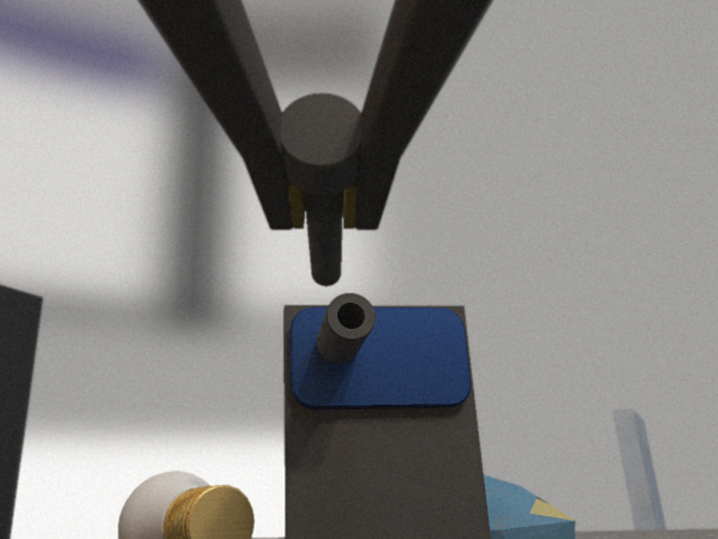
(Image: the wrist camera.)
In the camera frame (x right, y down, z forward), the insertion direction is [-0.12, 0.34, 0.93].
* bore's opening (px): (351, 315)
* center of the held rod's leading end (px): (326, 272)
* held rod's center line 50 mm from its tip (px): (322, 167)
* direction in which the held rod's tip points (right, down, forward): [0.00, 0.35, 0.94]
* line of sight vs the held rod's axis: 22.7°
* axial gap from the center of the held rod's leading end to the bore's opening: 28 mm
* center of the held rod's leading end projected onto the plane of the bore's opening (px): (316, 307)
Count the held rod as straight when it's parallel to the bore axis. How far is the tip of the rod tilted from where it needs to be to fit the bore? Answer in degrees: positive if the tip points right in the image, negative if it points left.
+6.6°
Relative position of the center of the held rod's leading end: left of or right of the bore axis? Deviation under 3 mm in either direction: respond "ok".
left
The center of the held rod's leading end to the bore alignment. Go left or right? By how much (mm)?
right, 11 mm
